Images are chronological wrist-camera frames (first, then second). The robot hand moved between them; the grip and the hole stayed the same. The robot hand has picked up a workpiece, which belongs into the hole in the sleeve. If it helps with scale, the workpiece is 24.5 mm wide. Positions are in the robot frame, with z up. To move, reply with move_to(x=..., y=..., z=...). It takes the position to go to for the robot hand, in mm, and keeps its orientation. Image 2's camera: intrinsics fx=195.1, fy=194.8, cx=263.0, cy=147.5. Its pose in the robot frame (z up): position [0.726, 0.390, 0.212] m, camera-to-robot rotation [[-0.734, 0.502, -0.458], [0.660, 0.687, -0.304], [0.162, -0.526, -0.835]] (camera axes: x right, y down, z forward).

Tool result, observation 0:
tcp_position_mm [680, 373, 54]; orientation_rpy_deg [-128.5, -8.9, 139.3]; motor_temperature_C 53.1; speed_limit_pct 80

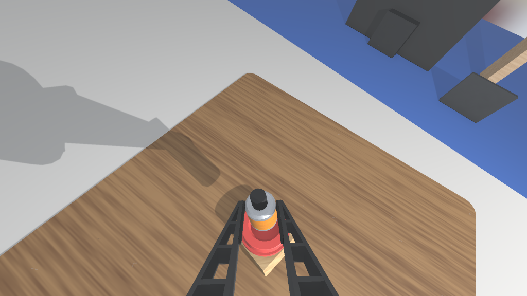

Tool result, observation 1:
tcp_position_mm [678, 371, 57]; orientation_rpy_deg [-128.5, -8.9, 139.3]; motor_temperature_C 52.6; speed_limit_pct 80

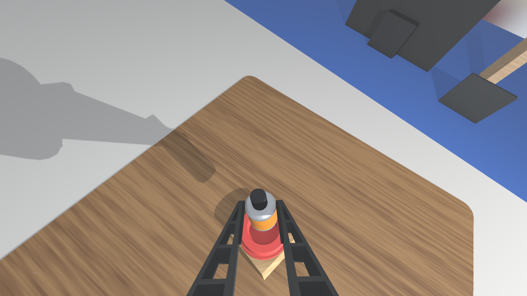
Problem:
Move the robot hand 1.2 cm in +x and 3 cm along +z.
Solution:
move_to(x=690, y=371, z=87)
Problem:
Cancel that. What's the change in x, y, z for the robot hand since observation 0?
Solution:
[-2, -2, 3]
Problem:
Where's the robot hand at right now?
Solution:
[678, 371, 57]
